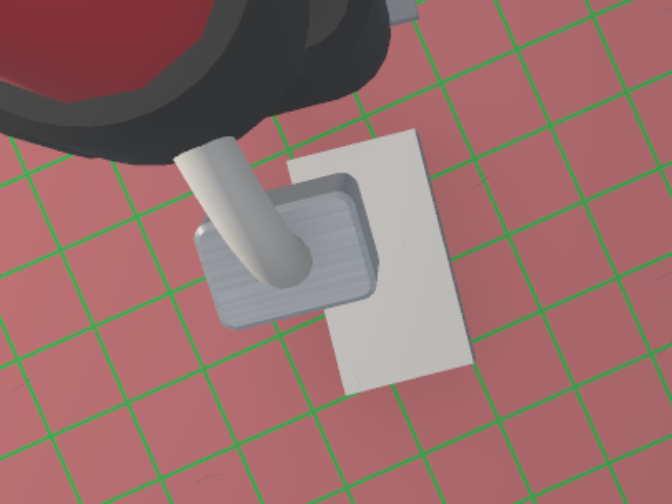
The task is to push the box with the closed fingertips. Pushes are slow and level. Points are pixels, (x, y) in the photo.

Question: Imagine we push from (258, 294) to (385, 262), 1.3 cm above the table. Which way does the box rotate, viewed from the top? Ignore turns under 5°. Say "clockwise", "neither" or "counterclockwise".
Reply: neither
